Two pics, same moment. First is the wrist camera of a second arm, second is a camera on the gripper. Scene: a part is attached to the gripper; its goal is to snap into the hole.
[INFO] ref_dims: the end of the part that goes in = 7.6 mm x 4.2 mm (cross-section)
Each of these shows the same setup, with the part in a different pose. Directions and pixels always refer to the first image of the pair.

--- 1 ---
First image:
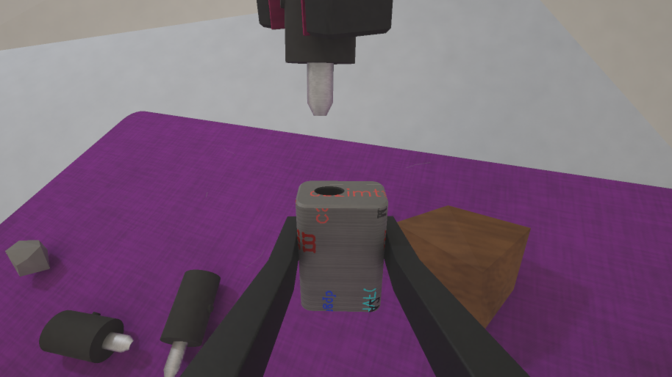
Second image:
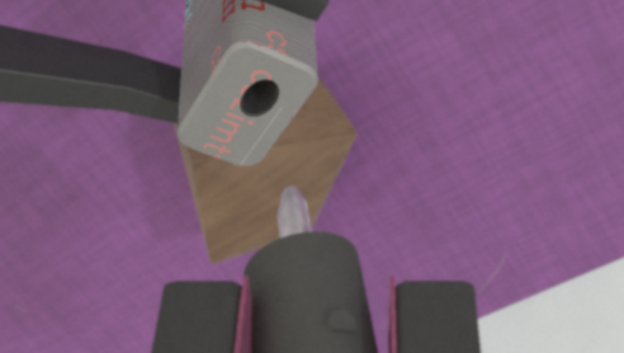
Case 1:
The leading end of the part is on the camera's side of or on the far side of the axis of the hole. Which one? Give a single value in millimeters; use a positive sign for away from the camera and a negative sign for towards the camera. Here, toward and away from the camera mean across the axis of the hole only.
+3.9
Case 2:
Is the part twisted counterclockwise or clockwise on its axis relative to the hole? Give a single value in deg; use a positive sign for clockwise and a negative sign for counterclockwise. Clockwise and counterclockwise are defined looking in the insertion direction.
-11
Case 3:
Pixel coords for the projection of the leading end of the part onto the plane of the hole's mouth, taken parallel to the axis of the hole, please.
(321, 185)

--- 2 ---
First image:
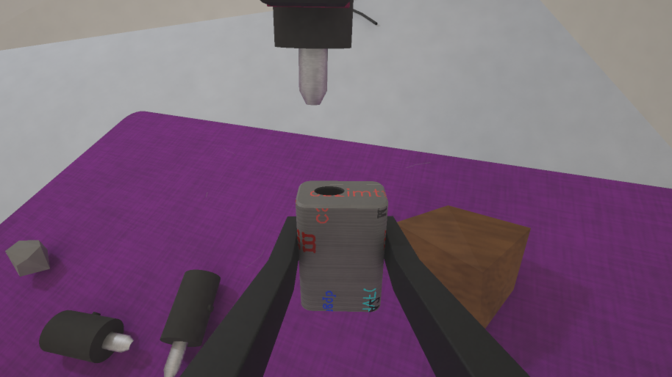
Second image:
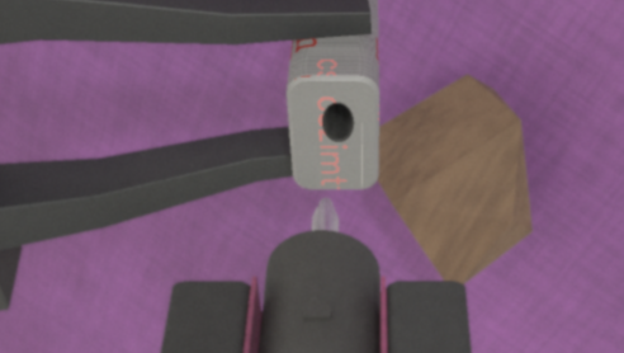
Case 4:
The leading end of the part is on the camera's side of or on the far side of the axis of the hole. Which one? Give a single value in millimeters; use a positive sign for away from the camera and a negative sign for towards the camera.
-1.0
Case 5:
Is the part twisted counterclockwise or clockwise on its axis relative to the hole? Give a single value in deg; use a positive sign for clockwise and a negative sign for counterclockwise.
0
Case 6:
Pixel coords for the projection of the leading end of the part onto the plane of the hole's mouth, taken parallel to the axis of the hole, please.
(315, 192)

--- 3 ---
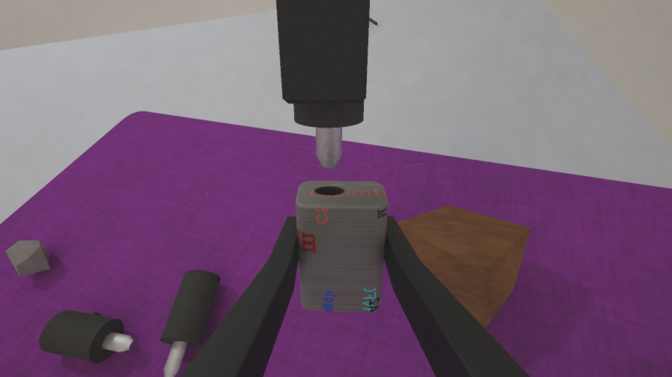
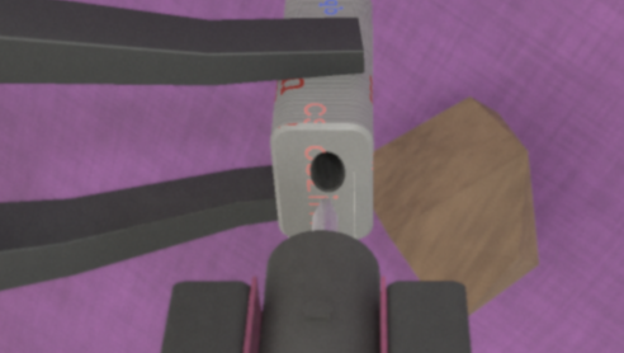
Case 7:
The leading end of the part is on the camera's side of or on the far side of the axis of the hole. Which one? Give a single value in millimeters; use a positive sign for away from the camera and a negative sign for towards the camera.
0.0
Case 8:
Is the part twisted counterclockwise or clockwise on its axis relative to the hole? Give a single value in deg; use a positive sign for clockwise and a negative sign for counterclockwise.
0
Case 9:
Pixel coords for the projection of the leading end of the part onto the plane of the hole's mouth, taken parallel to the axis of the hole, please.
(329, 190)

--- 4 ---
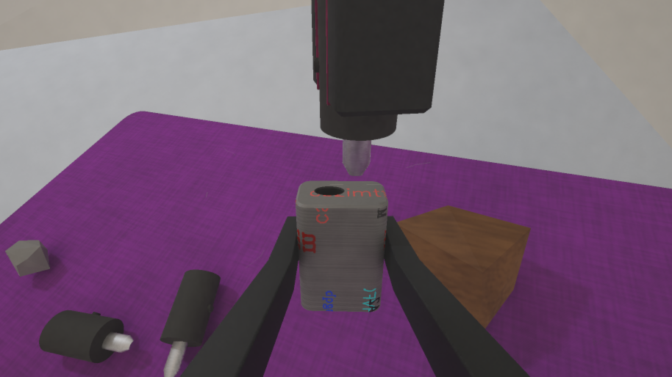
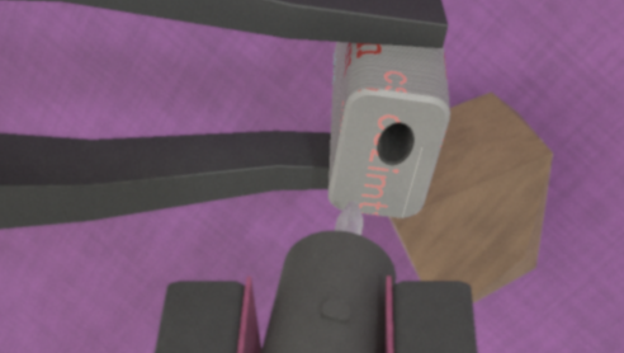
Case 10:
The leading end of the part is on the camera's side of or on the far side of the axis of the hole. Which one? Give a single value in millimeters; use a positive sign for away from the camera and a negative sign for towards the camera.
-5.8
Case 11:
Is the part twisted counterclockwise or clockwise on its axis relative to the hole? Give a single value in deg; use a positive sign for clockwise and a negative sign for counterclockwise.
+2
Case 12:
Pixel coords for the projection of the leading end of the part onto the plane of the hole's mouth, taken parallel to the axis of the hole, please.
(354, 200)

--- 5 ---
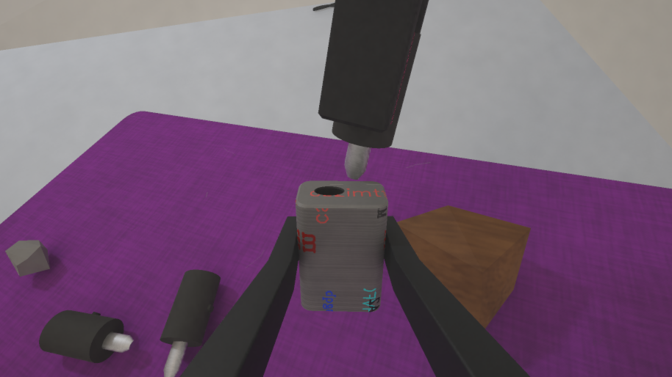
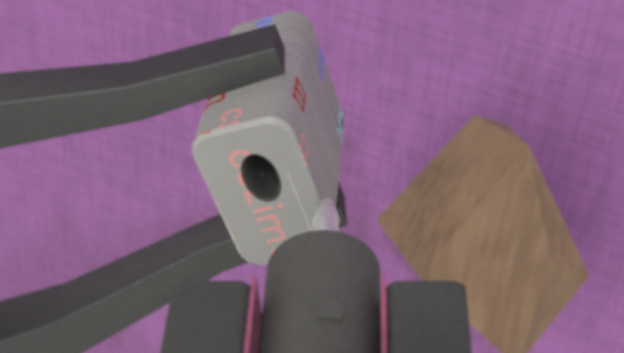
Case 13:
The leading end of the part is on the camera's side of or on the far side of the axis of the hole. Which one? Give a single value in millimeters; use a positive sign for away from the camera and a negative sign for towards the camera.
+8.8
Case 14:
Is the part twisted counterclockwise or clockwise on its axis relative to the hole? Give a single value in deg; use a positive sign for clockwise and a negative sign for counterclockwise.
+25
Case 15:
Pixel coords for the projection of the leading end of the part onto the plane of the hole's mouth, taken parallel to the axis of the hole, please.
(352, 178)
